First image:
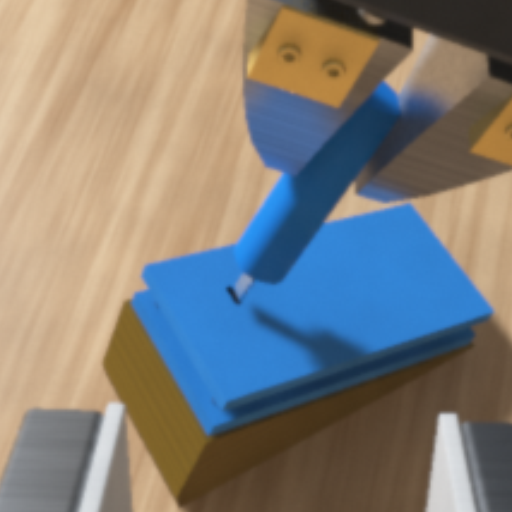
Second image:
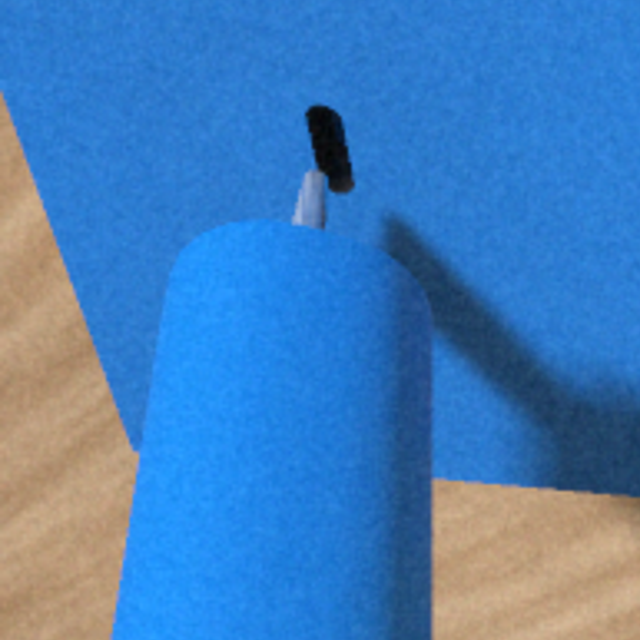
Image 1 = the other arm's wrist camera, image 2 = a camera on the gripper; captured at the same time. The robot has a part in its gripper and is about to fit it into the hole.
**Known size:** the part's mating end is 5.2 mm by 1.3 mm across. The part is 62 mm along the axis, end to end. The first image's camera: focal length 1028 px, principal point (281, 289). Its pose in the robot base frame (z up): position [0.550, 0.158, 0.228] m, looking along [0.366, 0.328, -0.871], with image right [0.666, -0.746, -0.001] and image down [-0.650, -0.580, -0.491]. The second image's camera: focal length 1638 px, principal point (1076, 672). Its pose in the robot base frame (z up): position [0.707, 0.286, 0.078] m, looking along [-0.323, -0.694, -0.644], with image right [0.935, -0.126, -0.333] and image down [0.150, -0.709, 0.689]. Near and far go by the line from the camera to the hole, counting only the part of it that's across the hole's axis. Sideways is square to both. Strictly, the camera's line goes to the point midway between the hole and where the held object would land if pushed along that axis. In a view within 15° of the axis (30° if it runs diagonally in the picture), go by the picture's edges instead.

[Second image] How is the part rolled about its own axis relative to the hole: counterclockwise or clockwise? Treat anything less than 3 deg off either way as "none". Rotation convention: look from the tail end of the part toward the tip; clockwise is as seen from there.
Clockwise
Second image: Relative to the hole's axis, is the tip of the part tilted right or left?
Left
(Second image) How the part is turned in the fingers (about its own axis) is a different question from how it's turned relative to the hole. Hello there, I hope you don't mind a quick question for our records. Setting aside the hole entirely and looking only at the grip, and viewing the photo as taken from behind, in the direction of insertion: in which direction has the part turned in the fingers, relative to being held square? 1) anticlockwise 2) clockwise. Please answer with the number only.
1
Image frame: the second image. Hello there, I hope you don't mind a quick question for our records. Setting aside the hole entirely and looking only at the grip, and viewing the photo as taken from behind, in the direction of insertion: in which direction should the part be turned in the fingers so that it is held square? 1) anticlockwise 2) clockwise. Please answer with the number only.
2
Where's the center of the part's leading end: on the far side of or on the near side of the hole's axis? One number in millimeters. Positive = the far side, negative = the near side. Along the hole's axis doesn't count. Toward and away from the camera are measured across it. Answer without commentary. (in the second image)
1.7
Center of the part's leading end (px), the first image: (238, 292)
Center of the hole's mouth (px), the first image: (233, 295)
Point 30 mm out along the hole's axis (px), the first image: (273, 212)
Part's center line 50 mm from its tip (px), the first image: (345, 137)
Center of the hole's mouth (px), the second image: (330, 150)
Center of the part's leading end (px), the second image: (309, 205)
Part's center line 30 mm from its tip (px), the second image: (279, 597)
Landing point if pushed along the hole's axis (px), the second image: (323, 172)
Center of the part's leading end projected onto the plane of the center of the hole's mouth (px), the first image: (234, 301)
